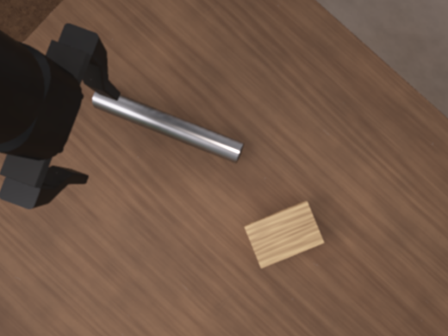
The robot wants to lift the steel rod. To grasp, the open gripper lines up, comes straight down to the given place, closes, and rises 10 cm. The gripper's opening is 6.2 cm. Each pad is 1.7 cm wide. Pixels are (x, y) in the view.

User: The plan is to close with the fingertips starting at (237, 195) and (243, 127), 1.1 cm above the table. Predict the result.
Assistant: It slips out as the fingers close.
